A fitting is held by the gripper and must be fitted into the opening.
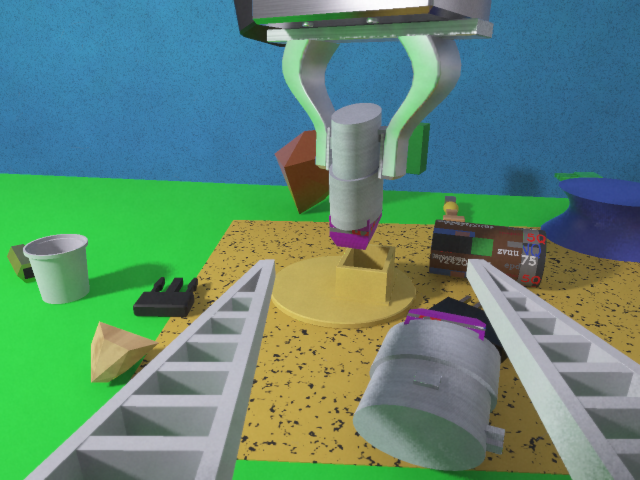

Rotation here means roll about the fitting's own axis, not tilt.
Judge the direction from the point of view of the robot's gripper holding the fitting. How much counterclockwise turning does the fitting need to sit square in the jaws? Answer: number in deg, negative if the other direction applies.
-19
